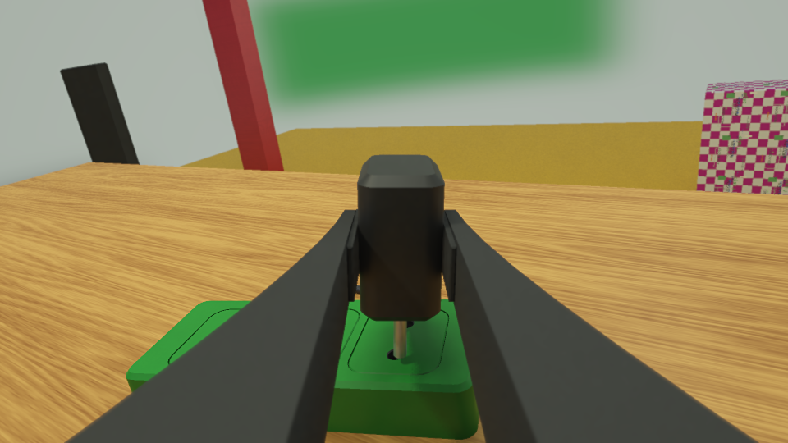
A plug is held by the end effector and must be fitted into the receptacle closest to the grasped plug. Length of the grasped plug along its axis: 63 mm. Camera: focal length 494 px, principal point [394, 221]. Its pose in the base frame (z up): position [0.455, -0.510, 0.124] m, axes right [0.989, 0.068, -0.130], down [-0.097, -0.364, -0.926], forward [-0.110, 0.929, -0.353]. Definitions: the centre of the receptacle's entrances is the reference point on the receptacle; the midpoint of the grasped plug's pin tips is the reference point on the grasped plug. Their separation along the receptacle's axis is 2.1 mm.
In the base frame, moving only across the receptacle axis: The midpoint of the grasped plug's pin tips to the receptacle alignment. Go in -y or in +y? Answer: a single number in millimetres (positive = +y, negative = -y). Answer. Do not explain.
4.6
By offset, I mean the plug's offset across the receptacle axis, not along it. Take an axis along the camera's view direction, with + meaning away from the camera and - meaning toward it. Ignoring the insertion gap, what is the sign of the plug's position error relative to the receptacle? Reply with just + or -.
-
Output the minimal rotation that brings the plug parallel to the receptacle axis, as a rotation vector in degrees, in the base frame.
[4, -7, 0]
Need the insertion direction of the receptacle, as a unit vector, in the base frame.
[0.00, 0.00, -1.00]
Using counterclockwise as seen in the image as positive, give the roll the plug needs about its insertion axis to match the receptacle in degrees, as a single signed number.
-12
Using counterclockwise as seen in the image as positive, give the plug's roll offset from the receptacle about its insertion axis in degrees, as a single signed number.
12
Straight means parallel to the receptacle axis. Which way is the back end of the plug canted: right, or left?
It's canted right.
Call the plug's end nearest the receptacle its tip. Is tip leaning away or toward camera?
toward
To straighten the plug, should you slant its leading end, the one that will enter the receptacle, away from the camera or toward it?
away
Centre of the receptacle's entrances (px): [400, 338]
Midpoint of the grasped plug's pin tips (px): [399, 340]
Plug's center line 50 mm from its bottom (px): [400, 204]
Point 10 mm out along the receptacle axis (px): [397, 314]
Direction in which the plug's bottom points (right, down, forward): [0.00, 0.95, 0.30]
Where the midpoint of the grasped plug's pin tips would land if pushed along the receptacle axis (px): [400, 345]
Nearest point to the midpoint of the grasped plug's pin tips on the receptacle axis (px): [400, 333]
